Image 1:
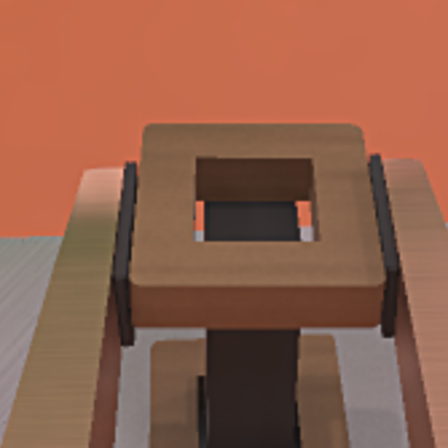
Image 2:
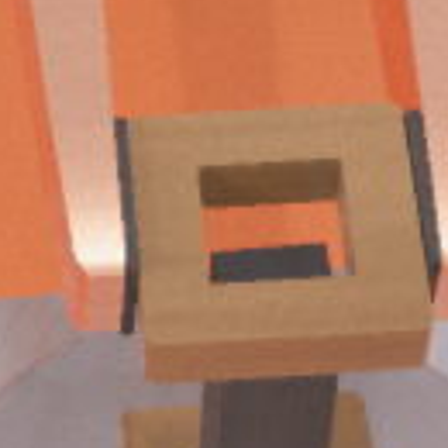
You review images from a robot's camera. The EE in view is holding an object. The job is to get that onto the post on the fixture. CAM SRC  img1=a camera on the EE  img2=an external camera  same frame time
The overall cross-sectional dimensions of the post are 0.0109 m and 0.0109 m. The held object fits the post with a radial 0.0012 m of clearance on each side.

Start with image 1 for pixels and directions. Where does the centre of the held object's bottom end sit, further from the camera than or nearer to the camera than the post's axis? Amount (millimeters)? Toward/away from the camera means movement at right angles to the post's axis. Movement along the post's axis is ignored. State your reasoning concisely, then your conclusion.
Image 1: lower end at [253, 241], post at [252, 228]
Image 2: lower end at [272, 262], post at [276, 292]
Let g be the gap along the axis, d the offset away from image 1's camera, and s the offset to the right in image 1
s ≈ 0.2 mm
In image 1 it looks -1.4 mm out along the axis: 0.69 g + 0.72 d = -1.4
In image 2 it looks 2.7 mm out along the axis: 0.62 g - 0.78 d - 0.11 s = 2.7
Solving: g = 0.9 mm, d = -2.8 mm
Answer: 2.8 mm nearer
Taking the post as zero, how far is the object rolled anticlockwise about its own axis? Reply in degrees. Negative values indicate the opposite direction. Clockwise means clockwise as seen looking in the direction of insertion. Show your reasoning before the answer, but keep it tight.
Across its lower end, its midline runs from [138, 241] to [368, 241]
Matched to the post, that would run from [138, 244] to [368, 238]
So it's rolled about 2° clockwise
Answer: -2
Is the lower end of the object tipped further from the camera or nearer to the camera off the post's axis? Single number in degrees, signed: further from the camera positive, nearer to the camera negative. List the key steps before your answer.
If it were straight, the object would be seen about 43° from end-on
It's seen about 46° from end-on
Its top leans 46 - 43 = 3° further from the camera, so its lower end points nearer to the camera
Answer: -3
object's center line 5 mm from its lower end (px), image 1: [255, 208]
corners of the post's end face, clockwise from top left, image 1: [203, 196], [295, 193], [304, 262], [205, 266]
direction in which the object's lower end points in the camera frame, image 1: [-0.03, 0.84, 0.54]
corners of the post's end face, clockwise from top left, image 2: [210, 251], [325, 241], [343, 334], [226, 344]
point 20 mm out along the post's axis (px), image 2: [289, 150]
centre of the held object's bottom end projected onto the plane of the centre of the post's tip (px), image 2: [272, 268]
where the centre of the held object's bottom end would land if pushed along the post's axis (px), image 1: [253, 247]
